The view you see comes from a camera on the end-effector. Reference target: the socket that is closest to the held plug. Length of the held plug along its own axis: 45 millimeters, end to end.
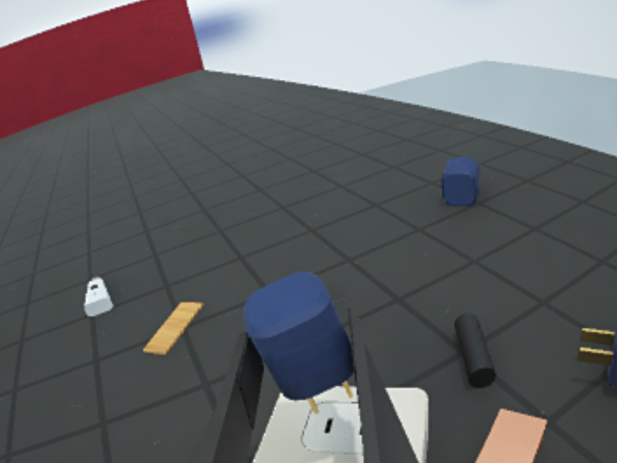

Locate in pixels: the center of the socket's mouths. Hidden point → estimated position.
[345, 426]

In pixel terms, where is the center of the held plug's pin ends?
[332, 400]

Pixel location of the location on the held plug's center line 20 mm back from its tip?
[311, 359]

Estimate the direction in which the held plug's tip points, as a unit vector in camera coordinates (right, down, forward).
[0.40, 0.85, 0.34]

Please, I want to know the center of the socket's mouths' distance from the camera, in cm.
17.9 cm

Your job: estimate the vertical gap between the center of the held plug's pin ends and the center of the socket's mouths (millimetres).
14.4

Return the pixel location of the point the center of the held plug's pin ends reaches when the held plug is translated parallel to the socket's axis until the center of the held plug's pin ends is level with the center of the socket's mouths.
[338, 427]

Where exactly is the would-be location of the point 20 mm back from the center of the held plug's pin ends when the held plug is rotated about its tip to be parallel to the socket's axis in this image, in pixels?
[323, 358]

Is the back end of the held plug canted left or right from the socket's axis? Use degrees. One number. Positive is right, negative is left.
-10

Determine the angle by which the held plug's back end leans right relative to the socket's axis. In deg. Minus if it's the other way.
-10

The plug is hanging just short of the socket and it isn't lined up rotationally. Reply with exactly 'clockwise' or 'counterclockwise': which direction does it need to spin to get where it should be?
clockwise

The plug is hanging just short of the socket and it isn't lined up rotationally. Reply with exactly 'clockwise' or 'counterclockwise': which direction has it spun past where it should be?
counterclockwise

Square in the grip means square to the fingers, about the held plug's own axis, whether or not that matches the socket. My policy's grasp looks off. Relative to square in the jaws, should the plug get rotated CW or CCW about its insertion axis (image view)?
CW

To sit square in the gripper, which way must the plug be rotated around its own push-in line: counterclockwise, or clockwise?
It must be rotated clockwise, by 15 degrees.

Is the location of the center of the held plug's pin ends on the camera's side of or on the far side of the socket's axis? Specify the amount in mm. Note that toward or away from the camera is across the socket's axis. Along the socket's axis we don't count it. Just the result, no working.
0.6 mm to the far side

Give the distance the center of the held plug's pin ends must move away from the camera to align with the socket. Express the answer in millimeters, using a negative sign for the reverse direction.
-0.6

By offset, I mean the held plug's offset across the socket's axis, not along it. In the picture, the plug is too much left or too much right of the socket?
Too much left

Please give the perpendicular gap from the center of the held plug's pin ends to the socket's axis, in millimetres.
2.8
